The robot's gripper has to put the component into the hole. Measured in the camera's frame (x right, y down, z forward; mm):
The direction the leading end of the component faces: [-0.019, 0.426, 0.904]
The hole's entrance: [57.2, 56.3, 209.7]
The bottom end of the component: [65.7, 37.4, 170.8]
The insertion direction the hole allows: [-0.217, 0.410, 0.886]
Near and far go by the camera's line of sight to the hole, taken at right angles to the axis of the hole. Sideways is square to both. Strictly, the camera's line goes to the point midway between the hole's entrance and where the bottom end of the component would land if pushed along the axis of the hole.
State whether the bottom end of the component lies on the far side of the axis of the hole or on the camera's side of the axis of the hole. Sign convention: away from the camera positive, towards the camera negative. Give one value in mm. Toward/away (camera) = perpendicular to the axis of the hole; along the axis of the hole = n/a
-0.7
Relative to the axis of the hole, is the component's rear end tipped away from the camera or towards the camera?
Towards
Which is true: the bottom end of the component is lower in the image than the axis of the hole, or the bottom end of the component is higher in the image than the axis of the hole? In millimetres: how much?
1.2 mm higher
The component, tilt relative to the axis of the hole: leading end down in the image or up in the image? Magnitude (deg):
4° down
